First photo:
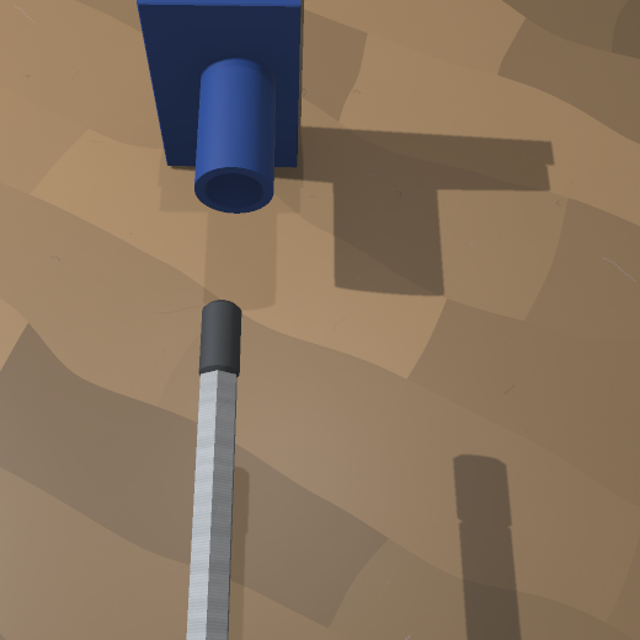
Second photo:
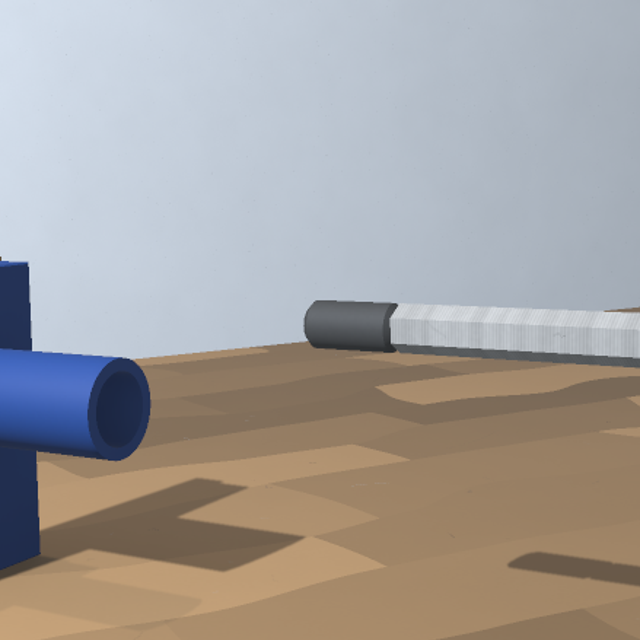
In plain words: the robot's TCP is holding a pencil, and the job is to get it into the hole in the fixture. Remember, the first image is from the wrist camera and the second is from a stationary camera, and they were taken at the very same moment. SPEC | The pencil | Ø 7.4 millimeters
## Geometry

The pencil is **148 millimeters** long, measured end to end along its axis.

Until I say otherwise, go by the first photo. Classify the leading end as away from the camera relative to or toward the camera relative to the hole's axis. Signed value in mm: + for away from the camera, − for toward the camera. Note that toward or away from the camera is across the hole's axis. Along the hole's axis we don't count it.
-16.3

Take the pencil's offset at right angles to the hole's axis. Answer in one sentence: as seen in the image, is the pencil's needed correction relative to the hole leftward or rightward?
Its needed correction is rightward.

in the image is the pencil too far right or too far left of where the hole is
too far left

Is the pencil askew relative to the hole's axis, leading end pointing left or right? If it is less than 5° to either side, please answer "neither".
neither
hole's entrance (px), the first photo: (234, 191)
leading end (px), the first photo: (222, 306)
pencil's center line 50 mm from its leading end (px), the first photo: (210, 573)
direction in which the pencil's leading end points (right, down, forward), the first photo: [0.00, -0.91, 0.42]
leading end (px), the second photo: (312, 323)
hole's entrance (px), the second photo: (120, 409)
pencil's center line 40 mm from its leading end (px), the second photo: (566, 336)
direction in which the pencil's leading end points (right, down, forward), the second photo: [-0.85, -0.04, 0.52]
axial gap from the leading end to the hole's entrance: 37.7 mm
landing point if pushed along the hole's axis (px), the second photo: (116, 313)
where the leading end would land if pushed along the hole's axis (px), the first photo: (229, 144)
